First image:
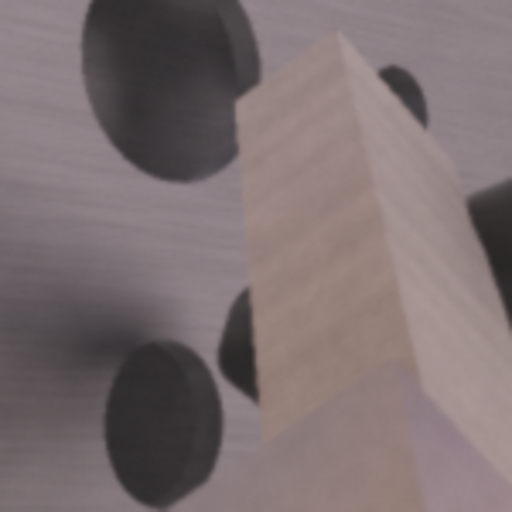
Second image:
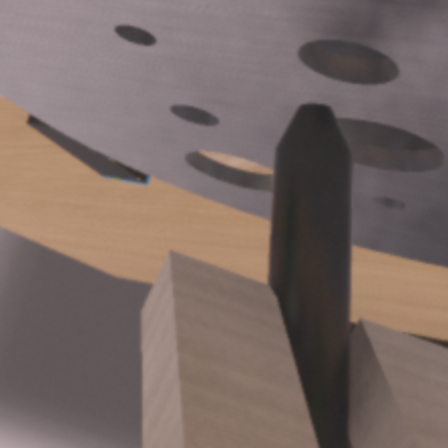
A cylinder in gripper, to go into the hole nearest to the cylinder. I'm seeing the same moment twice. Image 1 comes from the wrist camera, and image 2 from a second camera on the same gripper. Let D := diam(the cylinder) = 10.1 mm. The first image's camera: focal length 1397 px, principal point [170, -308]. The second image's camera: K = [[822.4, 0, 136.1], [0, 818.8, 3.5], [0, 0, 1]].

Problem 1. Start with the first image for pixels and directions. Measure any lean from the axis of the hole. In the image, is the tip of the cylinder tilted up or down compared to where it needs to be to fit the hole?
down
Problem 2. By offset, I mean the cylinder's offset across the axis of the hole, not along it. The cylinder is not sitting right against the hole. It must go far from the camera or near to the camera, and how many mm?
Near to the camera, by 4 mm.
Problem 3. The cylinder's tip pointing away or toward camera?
away
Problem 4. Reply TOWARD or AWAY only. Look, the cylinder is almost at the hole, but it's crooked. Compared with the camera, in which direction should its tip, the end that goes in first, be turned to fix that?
TOWARD
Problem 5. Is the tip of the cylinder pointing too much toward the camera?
No
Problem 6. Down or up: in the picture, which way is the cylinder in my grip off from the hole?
up
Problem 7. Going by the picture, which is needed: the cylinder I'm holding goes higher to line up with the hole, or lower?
lower
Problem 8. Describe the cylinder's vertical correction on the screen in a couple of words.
Move it down
